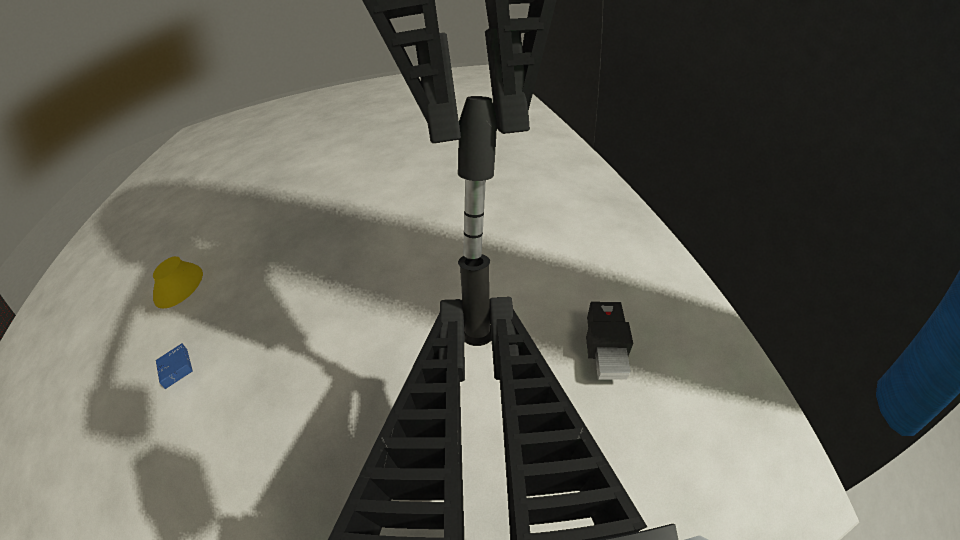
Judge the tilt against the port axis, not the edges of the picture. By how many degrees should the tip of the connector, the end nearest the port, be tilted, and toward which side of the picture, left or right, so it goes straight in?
4° to the right
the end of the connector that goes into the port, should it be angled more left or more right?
right
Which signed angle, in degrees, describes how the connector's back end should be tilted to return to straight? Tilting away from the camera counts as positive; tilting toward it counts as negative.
+2°
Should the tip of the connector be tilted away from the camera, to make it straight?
No
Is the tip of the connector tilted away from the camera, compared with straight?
Yes
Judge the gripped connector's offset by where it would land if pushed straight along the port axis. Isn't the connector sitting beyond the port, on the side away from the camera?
Yes
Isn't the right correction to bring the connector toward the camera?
Yes
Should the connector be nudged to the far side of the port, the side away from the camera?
No
